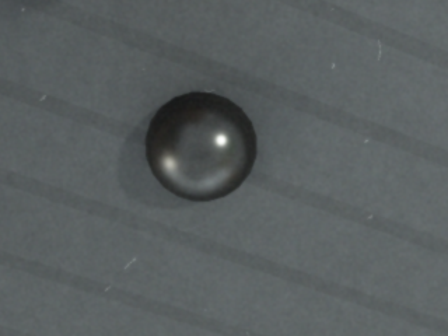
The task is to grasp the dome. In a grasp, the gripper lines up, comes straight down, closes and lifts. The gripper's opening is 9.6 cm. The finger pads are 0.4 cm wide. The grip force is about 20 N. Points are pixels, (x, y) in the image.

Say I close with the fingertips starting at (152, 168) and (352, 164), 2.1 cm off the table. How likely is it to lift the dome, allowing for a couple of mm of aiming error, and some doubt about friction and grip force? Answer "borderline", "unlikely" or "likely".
unlikely
